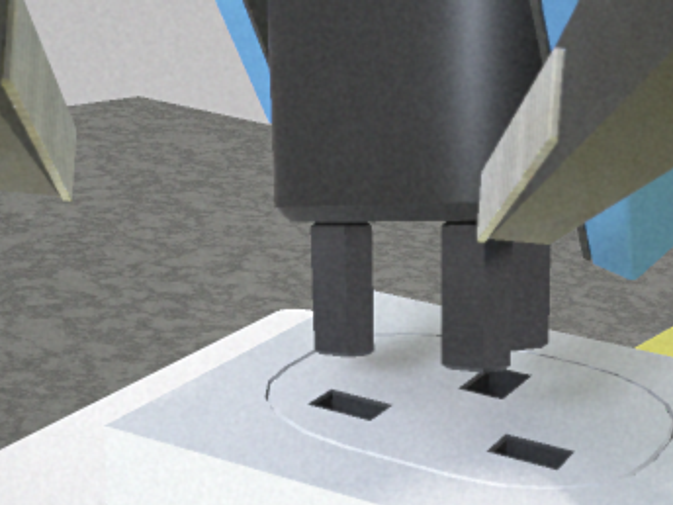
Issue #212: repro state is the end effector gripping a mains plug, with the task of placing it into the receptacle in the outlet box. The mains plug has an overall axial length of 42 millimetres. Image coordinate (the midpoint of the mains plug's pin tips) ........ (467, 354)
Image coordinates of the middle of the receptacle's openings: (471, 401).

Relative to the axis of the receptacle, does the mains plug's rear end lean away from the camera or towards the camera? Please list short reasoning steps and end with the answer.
If it were straight, the mains plug would be seen about 70° from end-on
It's seen about 84° from end-on
Its rear end leans 84 - 70 = 14° away from the camera, so its lower end points towards the camera
=> away

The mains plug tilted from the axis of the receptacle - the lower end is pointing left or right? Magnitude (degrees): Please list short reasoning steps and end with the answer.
Lower end at (467, 354)
30 mm back along its center line: (468, 76)
If it were straight, that would be at (498, 78)
The difference has a component of 31.1 px left
At about 9.42 px/mm, that's 31.1 / 9.42 = 3.3 mm
Its rear end leans asin(3.3 / 30) = 6° that way, so its lower end points right
=> 6° right

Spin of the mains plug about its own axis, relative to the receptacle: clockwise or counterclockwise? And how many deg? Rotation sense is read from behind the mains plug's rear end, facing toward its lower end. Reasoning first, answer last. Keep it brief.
Across its lower end, its midline runs from (392, 363) to (536, 346)
Matched to the receptacle, that would run from (426, 365) to (503, 344)
So it's rolled about 24° clockwise
=> 24° clockwise

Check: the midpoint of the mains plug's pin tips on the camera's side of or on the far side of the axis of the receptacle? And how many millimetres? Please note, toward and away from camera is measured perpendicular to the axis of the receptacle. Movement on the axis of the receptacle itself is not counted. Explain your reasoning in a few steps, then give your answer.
Lower end at (467, 354), receptacle at (471, 401)
Gap along the axis ≈ 5.1 mm
Pushed straight in, it lands at (463, 396)
Its miss has a component of 3.9 px away from the camera
Scale that way ≈ 3.16 px/mm
Offset = 3.9 / 3.16 = 1.2 mm
=> 1.2 mm to the far side
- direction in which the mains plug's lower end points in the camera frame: [0.02, 0.96, 0.28]
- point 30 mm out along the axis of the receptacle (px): (502, 133)
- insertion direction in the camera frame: [-0.07, 0.86, 0.50]
